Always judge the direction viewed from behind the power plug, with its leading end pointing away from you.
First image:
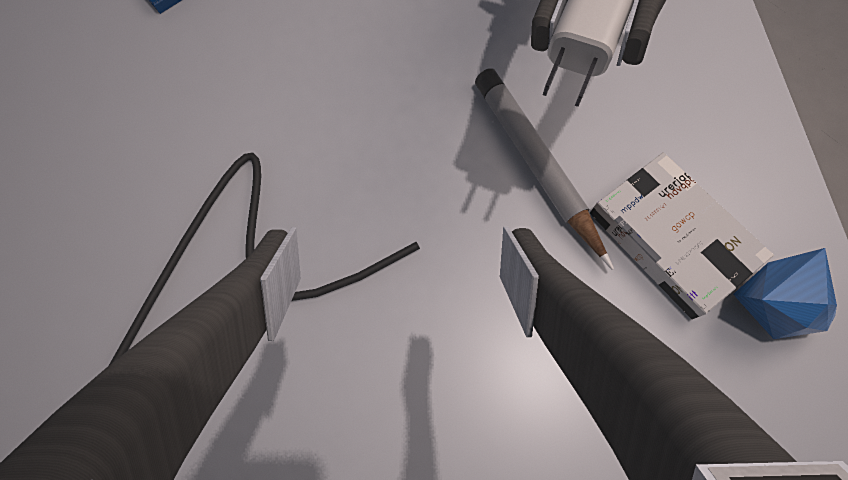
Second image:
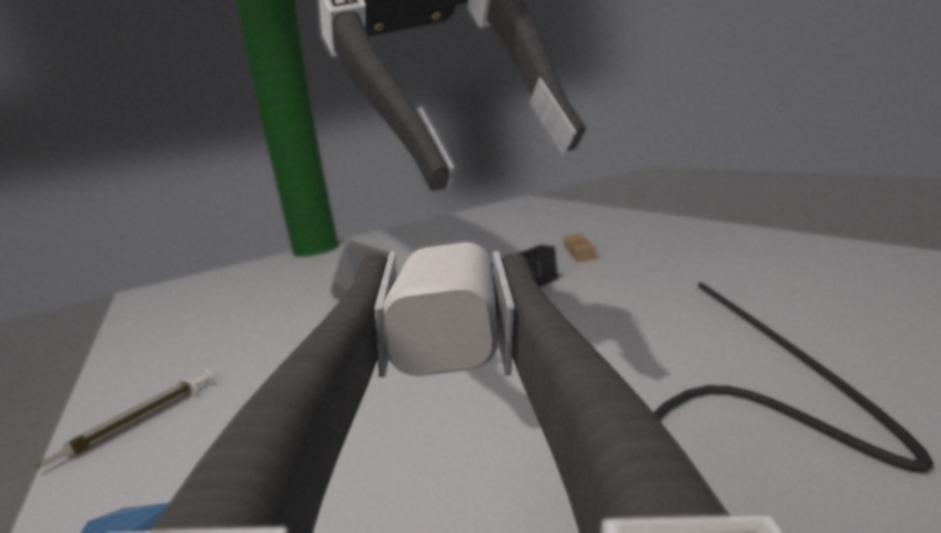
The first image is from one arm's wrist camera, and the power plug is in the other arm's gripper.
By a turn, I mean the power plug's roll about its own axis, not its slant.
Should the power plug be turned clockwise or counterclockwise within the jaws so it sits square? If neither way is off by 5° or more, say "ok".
clockwise

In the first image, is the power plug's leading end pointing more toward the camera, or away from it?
toward

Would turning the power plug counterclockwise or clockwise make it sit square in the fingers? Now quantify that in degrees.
8° clockwise
